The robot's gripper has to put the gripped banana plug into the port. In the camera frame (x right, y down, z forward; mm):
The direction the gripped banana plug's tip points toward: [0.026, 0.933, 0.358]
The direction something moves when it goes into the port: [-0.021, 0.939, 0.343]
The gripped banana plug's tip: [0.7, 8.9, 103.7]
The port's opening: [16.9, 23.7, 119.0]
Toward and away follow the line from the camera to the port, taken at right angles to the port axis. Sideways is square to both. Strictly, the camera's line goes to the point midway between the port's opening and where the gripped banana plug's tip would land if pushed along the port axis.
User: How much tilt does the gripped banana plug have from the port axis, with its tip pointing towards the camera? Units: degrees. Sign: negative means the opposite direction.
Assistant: -1
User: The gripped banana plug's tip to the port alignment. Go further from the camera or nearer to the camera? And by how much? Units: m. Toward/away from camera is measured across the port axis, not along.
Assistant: Further, 0.0108 m
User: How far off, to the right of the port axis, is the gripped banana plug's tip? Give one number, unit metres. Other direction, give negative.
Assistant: -0.0156
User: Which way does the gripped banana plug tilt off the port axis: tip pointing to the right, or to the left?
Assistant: Right
